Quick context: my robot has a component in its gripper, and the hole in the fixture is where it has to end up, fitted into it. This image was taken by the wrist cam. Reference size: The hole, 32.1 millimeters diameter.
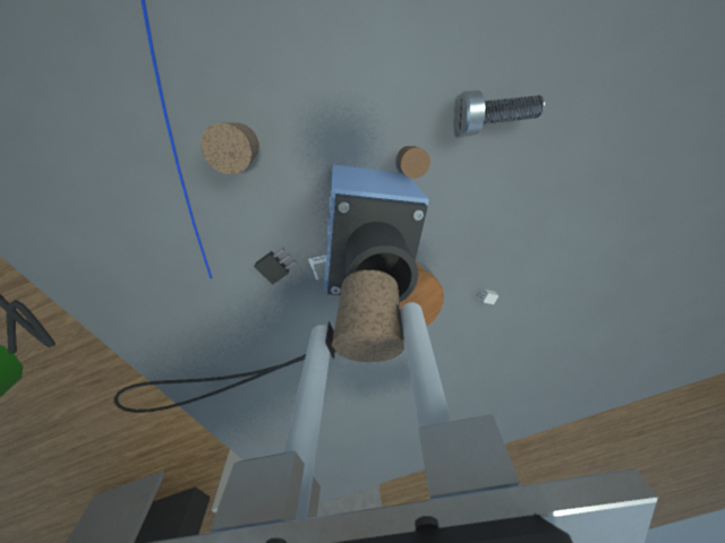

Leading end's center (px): x=369, y=288
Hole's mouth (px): x=382, y=278
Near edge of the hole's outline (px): x=377, y=253
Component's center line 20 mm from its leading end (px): x=368, y=320
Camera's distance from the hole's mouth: 17.1 cm
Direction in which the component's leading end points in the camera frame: [0.03, -0.76, 0.65]
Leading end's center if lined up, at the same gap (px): x=384, y=285
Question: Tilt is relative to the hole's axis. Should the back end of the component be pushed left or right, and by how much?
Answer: Right, 10°
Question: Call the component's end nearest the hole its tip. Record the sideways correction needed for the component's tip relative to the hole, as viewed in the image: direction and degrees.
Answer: Left, 10°
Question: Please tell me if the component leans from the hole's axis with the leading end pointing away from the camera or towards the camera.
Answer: Towards
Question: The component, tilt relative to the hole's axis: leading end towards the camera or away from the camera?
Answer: Towards
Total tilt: 22°
